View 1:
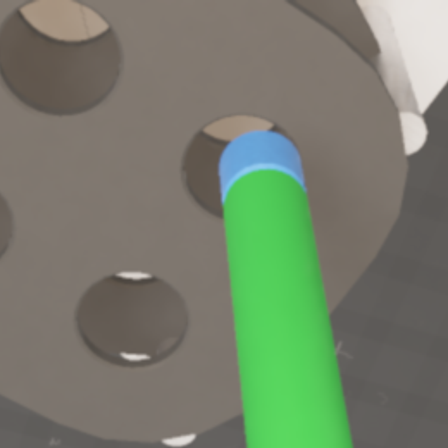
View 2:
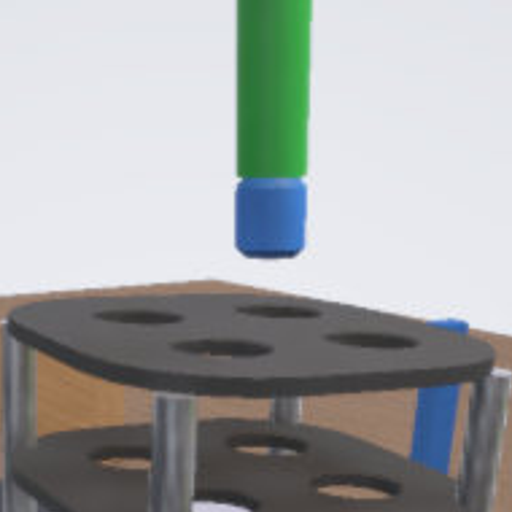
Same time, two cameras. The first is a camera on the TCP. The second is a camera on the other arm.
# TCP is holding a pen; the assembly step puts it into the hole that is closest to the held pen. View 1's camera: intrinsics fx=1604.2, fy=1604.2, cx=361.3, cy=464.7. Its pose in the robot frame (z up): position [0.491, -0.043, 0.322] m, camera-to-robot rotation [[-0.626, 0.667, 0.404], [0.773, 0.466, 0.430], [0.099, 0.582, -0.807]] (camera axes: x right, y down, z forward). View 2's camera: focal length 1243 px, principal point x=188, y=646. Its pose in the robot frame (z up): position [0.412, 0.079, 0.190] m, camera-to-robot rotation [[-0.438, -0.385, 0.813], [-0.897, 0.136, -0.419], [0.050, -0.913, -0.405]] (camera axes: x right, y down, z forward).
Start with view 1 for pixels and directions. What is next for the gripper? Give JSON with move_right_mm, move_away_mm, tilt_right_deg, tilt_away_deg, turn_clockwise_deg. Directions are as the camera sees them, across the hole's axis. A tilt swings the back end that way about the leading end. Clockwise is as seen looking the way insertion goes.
{"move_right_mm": -1.9, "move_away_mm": 6.1, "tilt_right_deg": -1, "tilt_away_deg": -3, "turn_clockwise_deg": 0}
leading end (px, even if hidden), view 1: x=259, y=163
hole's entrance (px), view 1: x=242, y=171
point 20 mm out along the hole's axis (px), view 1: x=249, y=259
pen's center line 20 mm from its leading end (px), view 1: x=274, y=268
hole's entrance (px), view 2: x=220, y=346
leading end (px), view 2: x=270, y=256
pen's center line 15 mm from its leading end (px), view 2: x=272, y=115
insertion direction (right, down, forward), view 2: [-0.05, 0.91, 0.40]
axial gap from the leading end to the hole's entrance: 11 mm
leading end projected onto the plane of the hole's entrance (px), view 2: x=262, y=354
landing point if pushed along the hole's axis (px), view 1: x=254, y=117
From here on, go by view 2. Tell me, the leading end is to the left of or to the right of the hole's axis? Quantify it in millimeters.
5 mm right
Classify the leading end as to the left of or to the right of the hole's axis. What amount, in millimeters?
5 mm right
